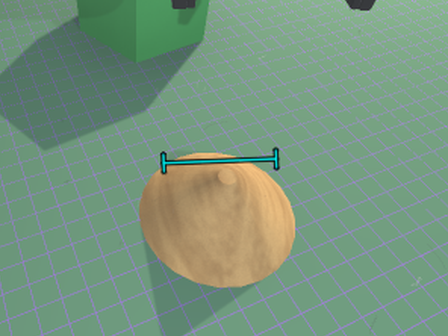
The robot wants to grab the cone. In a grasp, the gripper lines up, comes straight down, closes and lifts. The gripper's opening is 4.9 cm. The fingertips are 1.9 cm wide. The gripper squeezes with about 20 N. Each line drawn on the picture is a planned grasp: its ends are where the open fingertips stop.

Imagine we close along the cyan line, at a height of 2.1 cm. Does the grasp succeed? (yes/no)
no
